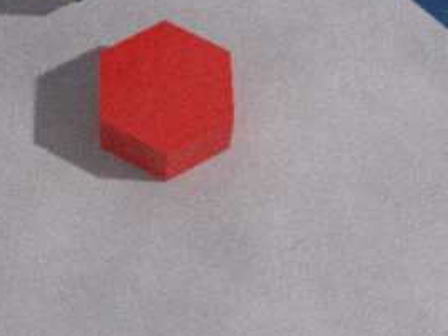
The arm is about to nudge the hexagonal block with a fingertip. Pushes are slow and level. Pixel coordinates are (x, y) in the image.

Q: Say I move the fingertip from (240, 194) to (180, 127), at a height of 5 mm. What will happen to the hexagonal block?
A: It slides along with almost no turn.
